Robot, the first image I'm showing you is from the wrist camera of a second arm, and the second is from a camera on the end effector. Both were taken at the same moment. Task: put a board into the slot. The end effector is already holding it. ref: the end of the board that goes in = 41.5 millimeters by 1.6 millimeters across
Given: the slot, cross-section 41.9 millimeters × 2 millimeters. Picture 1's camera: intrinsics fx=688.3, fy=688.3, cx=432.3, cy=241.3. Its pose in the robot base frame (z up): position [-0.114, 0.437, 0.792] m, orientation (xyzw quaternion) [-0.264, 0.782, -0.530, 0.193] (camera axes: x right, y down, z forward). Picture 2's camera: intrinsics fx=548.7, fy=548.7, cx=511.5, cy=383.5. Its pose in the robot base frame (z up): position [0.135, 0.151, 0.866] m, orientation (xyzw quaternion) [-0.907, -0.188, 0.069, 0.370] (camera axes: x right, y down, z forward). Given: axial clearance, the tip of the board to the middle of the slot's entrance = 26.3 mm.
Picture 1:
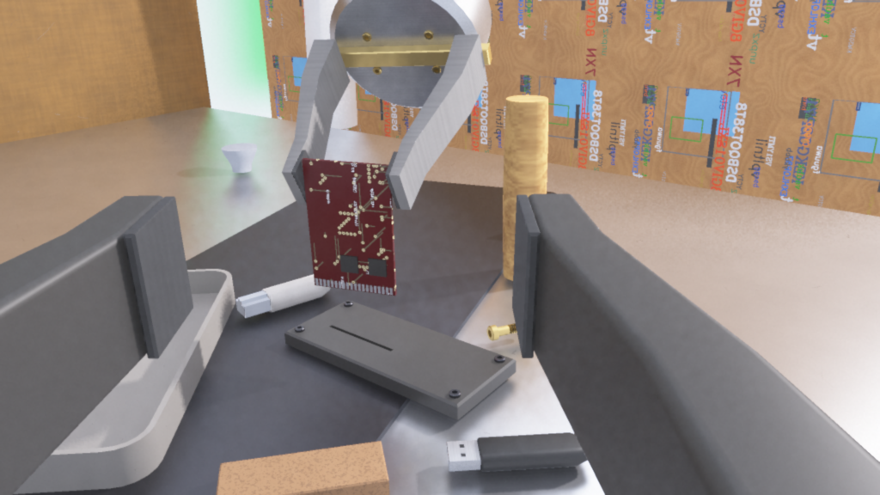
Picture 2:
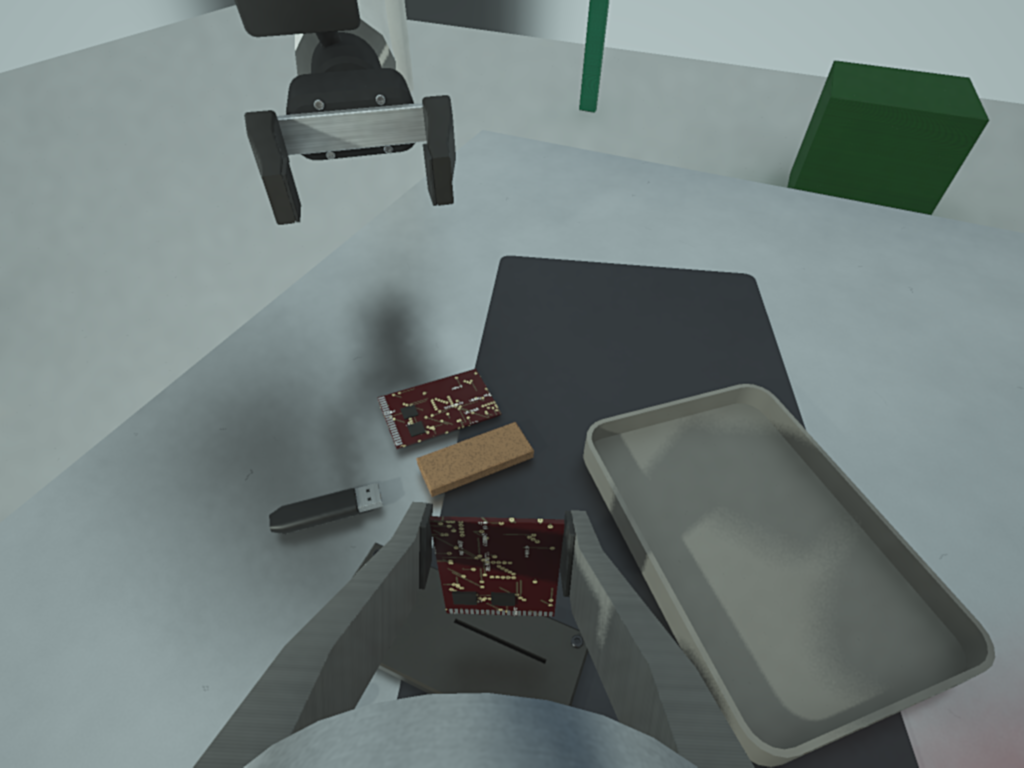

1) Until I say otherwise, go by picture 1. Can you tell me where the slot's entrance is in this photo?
[360, 337]

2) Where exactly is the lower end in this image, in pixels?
[355, 290]

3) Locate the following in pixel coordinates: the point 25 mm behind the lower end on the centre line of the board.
[351, 242]

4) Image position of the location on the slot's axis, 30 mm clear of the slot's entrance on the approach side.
[356, 282]

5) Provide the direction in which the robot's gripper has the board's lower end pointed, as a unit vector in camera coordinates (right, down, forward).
[0.02, 0.91, 0.41]

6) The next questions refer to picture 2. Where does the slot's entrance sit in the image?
[499, 640]

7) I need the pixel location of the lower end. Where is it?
[500, 613]

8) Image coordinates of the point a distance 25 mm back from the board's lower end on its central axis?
[499, 581]

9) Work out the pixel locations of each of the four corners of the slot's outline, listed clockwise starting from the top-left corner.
[455, 618], [546, 659], [545, 664], [453, 622]

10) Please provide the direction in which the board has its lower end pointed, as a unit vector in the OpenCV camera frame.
[0.00, 0.73, 0.68]

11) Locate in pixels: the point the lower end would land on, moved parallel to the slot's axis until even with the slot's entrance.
[500, 638]

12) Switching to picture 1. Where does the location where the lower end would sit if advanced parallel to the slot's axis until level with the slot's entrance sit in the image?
[358, 338]

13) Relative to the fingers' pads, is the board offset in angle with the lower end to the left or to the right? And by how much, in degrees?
left, 3°

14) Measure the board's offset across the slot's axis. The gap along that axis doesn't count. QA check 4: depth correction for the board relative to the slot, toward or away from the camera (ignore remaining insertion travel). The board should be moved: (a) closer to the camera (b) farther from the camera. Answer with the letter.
b

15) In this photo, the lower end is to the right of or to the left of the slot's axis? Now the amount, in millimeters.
left, 1 mm

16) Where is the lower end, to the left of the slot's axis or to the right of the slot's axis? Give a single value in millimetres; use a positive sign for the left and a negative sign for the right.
+1

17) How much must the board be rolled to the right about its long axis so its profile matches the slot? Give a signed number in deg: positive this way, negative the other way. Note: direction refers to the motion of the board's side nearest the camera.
-21

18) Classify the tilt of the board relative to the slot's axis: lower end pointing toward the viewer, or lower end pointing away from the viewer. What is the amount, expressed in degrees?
away, 3°

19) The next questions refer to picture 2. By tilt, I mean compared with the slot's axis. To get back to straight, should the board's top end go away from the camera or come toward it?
Toward

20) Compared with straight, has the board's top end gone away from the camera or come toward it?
Away
